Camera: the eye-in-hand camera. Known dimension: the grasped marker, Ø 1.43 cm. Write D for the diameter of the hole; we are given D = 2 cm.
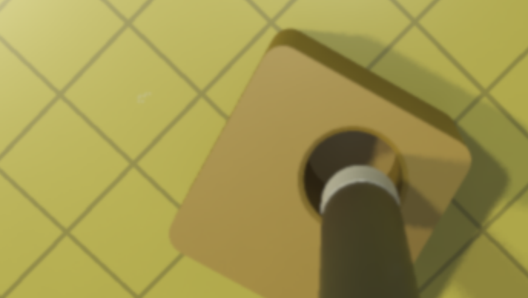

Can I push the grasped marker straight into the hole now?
Yes. It's lined up and straight, so push it straight in.
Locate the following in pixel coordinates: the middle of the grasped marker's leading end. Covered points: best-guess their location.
(360, 201)
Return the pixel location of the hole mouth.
(353, 180)
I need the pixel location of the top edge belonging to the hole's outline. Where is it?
(353, 131)
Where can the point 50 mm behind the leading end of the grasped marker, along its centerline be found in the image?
(366, 275)
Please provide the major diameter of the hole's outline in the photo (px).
100 px
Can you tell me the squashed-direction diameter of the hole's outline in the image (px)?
97 px
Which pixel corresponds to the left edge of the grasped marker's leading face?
(327, 201)
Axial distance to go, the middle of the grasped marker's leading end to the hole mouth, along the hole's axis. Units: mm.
Can't tell exactly from nearly end-on: about 7 to 34 mm. A look from the side would help.
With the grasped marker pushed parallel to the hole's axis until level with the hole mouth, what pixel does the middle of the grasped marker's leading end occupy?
(358, 183)
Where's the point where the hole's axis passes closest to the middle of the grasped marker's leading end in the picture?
(353, 198)
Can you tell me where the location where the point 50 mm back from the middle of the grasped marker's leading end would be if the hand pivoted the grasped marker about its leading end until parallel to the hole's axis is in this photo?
(364, 275)
